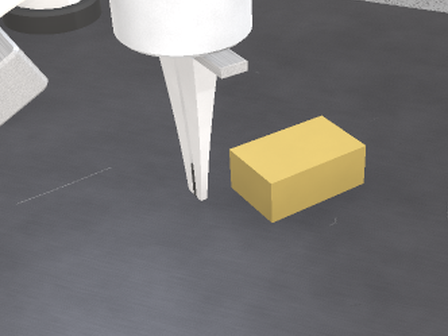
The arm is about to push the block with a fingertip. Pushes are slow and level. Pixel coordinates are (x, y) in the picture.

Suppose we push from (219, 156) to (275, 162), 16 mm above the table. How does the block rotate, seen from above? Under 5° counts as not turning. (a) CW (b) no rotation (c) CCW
c
